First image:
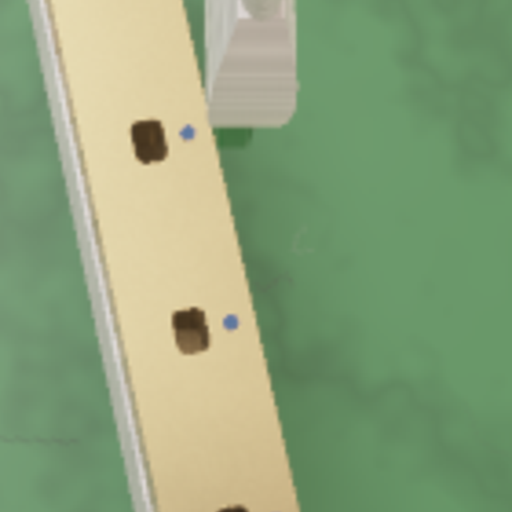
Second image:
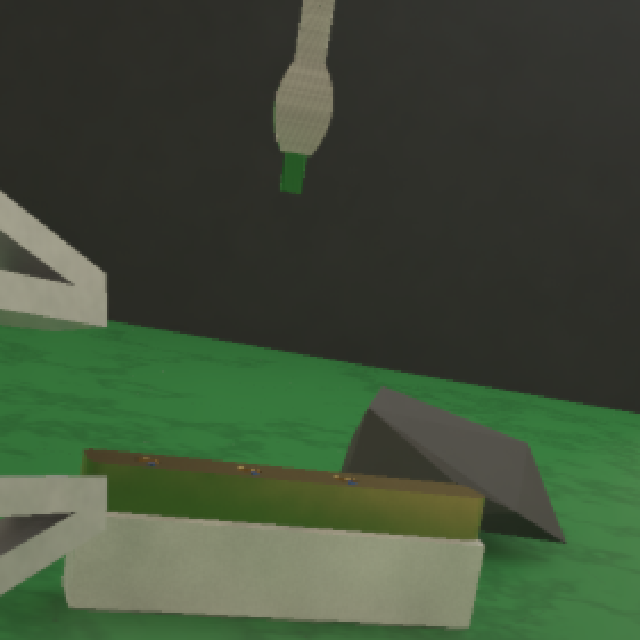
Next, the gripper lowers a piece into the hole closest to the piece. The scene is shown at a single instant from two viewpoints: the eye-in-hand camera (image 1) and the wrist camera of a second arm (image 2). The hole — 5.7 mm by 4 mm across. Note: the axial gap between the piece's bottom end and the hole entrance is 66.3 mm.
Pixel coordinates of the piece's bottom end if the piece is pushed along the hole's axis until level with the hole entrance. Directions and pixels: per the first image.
(190, 332)
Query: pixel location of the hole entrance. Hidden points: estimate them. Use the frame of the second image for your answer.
(249, 470)
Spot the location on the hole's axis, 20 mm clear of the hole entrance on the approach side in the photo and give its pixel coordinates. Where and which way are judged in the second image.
(261, 388)
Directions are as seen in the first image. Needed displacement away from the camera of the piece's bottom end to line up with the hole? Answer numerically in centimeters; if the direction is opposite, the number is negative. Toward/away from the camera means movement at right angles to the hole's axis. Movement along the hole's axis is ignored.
0.02
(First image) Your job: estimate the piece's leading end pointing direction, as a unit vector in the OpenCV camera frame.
[0.01, 0.25, 0.97]
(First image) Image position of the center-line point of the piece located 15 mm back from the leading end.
(245, 55)
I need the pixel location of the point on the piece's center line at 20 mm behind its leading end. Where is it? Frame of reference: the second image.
(303, 103)
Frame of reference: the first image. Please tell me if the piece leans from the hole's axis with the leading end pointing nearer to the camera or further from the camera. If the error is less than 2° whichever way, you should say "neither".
neither
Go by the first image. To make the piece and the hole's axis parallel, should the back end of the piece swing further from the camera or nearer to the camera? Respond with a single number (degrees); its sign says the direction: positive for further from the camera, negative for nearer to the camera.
0
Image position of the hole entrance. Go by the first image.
(190, 330)
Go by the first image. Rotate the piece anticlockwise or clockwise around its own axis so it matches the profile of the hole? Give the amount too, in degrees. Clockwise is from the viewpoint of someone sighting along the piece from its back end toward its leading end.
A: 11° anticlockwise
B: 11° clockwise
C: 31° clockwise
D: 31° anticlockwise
A
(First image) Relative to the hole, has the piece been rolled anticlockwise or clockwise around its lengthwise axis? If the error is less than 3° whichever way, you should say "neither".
Clockwise
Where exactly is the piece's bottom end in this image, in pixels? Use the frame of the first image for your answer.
(232, 123)
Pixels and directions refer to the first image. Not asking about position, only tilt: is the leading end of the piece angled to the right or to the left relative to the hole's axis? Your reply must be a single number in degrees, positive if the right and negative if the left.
0
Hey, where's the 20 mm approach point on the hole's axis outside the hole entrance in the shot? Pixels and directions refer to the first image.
(201, 279)
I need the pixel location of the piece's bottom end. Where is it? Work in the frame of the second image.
(290, 192)
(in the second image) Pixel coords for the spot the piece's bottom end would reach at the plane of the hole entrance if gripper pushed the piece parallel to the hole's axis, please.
(248, 470)
